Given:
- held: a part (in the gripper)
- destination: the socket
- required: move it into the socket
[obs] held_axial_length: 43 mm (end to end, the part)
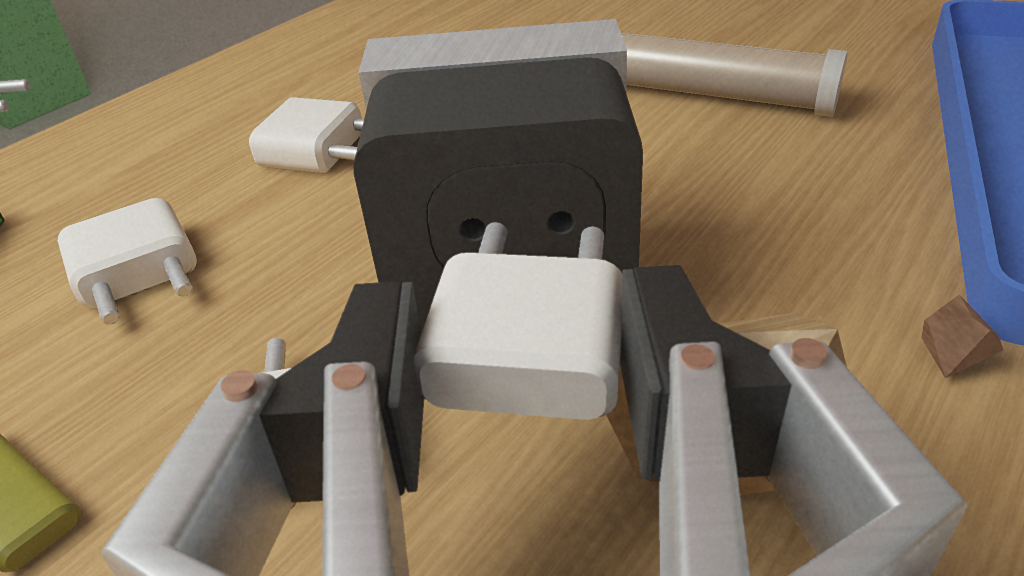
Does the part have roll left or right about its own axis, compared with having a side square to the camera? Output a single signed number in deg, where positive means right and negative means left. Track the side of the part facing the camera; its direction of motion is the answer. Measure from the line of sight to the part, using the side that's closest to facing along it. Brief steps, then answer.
Across its tip, its midline runs from (486, 229) to (603, 234)
Square to the camera, that would run from (486, 220) to (602, 243)
So it's rolled about 11° left
Answer: -11
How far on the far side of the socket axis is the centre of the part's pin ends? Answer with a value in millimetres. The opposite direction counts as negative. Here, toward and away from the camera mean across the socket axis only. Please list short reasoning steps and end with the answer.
Tip at (544, 232), socket at (517, 226)
Gap along the axis ≈ 13.0 mm
Pushed straight in, it lands at (540, 196)
Its miss has a component of 27.8 px to the near side
Scale that way ≈ 3.93 px/mm
Offset = 27.8 / 3.93 = 7.1 mm
Answer: -7.1
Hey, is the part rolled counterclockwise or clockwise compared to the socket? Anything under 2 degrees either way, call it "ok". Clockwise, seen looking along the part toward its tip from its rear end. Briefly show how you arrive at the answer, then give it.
Across its tip, its midline runs from (486, 229) to (603, 234)
Matched to the socket, that would run from (486, 230) to (603, 233)
So it's rolled about 1° clockwise
Answer: ok
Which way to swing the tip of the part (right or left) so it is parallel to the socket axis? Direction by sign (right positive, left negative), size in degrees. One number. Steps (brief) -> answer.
Tip at (544, 232)
30 mm back along its center line: (523, 334)
If it were straight, that would be at (555, 335)
The difference has a component of 31.8 px left
At about 5.97 px/mm, that's 31.8 / 5.97 = 5.3 mm
Its rear end leans asin(5.3 / 30) = 10° that way, so its tip points right
Answer: -10
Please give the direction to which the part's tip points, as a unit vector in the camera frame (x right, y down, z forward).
[0.15, -0.63, 0.77]
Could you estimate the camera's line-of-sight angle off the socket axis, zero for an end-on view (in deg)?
35 degrees
